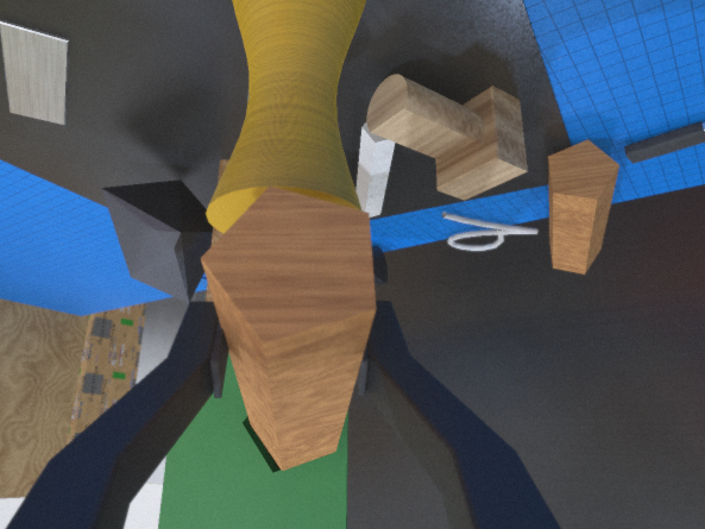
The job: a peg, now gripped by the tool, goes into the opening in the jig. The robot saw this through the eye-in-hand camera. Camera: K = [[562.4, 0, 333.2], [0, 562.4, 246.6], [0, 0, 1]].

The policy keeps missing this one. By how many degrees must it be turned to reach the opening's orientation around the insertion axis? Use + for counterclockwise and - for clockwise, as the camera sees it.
-2°
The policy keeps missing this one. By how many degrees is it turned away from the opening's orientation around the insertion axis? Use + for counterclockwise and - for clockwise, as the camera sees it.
2°
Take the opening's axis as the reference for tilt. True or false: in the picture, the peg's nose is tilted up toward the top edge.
False
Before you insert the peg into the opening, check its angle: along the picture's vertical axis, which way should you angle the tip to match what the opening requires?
Up
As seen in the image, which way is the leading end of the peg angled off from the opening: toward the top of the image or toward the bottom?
bottom
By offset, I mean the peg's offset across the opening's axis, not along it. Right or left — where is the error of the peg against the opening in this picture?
Right
